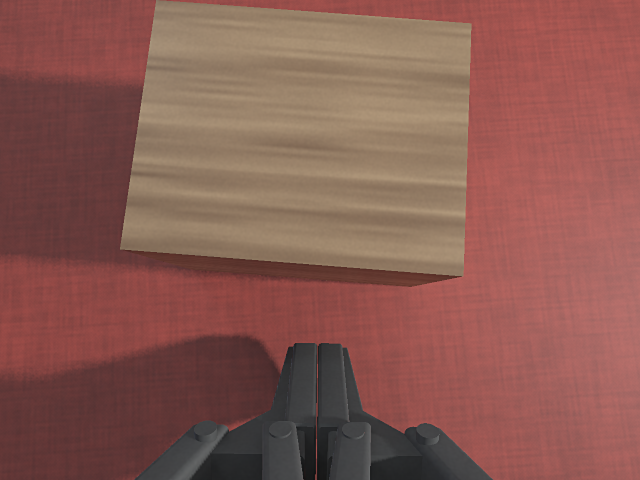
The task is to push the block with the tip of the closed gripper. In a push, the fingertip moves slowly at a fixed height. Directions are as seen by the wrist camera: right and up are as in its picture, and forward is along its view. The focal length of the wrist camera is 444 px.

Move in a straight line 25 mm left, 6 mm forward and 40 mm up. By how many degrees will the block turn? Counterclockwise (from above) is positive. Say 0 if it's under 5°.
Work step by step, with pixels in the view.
The push goes from (317, 378) to (235, 242).
In the view, it goes mostly up.
The center of mass is at (306, 168). Projected to the push's height, it's at (307, 182).
The push's line passes left of the center of mass.
Pushing up, left of the center of mass, turns it clockwise.
Answer: -24
